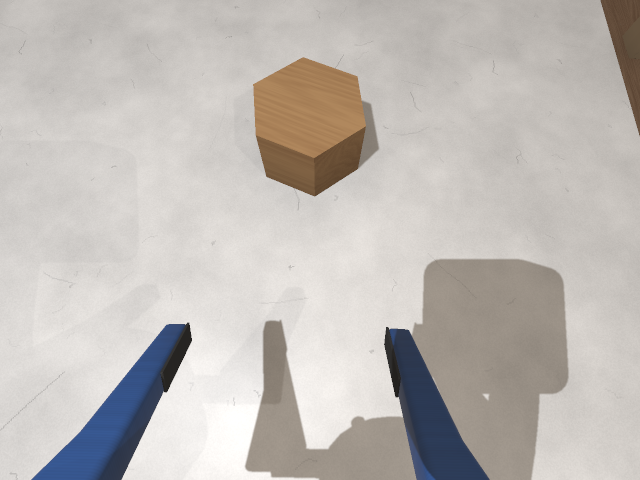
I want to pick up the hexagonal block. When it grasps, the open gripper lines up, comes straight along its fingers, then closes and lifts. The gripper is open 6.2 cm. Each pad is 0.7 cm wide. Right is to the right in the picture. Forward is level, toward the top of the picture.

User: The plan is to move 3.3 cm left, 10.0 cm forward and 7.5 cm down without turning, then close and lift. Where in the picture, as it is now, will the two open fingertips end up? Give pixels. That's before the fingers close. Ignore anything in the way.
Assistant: [195, 175] and [298, 178]

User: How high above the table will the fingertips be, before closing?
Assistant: 1.1 cm

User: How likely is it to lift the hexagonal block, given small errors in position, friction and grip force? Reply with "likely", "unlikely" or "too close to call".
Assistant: unlikely

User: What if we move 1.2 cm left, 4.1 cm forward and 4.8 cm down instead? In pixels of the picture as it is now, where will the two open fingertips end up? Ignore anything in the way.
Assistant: [207, 255] and [337, 258]

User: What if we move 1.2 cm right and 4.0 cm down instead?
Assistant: [250, 342] and [398, 345]
